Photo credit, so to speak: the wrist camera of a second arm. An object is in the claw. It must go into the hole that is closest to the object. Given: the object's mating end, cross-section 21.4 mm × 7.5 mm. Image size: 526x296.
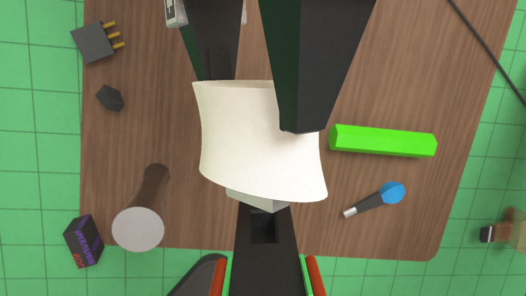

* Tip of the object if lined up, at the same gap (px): [261, 185]

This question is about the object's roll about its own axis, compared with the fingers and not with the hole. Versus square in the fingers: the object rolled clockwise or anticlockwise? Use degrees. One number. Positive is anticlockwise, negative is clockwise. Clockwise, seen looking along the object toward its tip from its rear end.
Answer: 18
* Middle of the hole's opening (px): [263, 225]
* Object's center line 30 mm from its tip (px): [252, 105]

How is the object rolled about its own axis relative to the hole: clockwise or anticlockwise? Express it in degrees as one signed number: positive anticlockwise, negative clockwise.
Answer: 44

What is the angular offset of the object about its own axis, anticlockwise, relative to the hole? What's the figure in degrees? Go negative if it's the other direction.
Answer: 44
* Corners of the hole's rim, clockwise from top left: [251, 211], [273, 210], [276, 241], [250, 242]
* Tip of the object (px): [256, 200]
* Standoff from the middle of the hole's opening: 15.4 mm
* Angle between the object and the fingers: 0°

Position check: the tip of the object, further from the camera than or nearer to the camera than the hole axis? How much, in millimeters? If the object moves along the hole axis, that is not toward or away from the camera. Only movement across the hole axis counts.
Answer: Nearer, 12.1 mm
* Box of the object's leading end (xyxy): [227, 190, 288, 213]
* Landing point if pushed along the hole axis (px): [258, 243]
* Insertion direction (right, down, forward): [0.03, 0.95, 0.30]
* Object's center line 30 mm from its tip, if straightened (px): [253, 106]

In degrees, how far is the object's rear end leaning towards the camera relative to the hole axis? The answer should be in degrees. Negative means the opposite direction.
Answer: -3
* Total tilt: 3°
